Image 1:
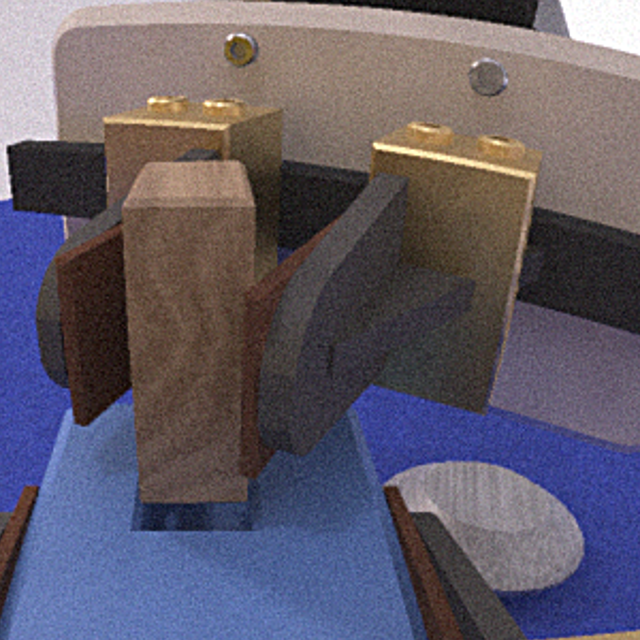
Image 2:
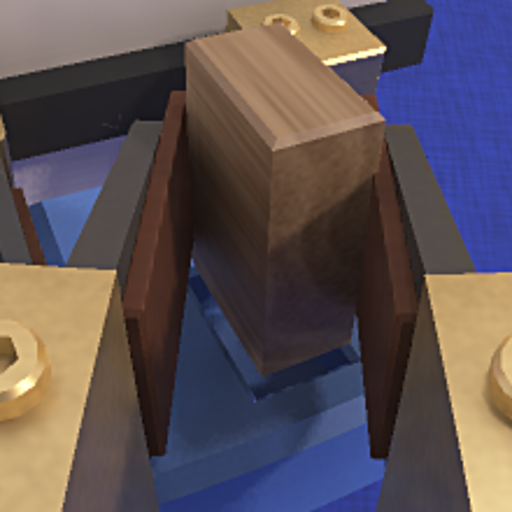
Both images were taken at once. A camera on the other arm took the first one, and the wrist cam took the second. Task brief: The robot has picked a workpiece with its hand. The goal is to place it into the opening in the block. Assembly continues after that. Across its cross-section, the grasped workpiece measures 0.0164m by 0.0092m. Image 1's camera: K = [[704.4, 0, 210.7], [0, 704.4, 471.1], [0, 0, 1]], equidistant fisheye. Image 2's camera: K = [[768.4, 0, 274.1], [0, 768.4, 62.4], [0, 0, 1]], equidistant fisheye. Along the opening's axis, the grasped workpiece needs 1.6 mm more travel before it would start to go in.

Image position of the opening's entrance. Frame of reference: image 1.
[197, 469]

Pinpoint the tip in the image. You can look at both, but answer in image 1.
[195, 454]

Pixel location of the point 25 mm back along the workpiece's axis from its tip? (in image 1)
[191, 195]

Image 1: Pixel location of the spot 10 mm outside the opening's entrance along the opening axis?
[196, 377]

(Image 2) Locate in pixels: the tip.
[267, 304]

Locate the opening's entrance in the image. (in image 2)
[264, 314]

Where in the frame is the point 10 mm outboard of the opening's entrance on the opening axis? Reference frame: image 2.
[267, 242]

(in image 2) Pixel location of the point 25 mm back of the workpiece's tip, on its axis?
[277, 89]

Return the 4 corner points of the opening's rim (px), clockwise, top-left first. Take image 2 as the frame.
[185, 273], [270, 247], [351, 357], [256, 394]

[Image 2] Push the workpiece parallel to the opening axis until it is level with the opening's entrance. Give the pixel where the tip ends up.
[266, 315]

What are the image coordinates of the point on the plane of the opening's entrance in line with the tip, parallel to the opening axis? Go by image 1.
[195, 468]

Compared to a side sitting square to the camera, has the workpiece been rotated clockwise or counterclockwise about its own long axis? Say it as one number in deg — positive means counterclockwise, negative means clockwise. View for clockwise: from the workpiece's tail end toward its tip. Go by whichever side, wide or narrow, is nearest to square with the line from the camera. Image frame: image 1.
-2

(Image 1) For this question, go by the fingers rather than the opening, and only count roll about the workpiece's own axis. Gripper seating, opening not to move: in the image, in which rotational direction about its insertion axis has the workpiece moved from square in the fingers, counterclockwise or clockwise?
Counterclockwise

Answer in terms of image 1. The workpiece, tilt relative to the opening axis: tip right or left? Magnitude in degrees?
0°

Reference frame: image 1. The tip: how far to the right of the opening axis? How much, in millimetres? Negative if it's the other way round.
-0.2

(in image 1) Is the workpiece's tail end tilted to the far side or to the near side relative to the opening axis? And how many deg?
0°

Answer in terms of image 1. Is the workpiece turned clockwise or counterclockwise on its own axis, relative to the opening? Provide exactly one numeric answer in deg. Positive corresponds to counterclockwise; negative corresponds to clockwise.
0
